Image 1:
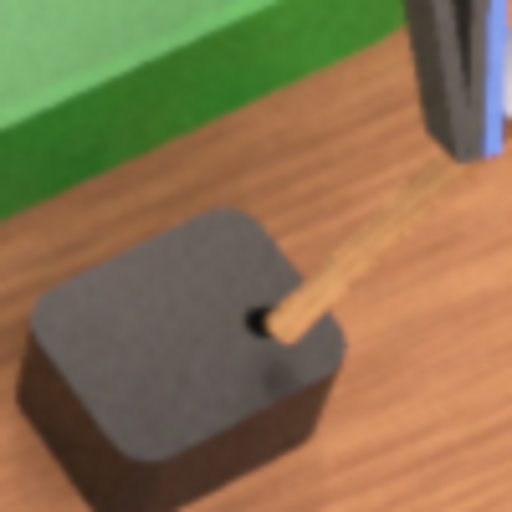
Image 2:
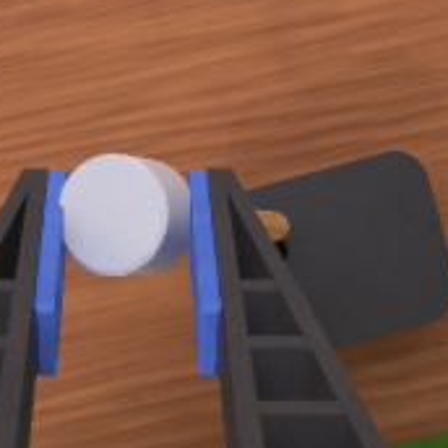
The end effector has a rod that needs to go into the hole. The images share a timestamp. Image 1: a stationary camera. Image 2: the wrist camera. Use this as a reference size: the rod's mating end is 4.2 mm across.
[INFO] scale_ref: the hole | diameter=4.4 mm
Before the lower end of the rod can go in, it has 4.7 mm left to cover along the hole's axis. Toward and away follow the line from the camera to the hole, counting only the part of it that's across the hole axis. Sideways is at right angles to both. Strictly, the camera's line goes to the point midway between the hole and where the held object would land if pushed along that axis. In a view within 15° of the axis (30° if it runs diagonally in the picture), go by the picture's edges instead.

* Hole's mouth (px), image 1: [264, 320]
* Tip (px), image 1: [282, 327]
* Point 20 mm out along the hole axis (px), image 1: [293, 234]
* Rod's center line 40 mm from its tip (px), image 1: [483, 137]
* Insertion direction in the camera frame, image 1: [0.00, 0.55, 0.84]
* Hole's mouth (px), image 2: [272, 251]
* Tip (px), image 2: [274, 226]
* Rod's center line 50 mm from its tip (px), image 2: [139, 216]
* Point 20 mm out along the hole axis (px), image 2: [287, 254]
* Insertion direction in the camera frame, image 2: [0.00, 0.01, 1.00]
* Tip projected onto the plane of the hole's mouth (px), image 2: [271, 226]
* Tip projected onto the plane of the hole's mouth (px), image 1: [275, 347]

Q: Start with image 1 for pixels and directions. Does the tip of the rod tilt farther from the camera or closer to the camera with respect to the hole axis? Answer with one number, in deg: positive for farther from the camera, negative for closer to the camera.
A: -14

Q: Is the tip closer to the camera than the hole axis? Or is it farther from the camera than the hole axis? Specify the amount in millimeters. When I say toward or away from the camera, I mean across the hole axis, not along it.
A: Closer, 3 mm

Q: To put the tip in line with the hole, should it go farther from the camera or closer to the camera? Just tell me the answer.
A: Farther

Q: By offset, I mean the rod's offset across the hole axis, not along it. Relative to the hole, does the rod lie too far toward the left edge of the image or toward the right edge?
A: It lies too far toward the right edge.

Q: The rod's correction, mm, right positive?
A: -2 mm

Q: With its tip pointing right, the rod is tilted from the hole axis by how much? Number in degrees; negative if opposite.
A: -20
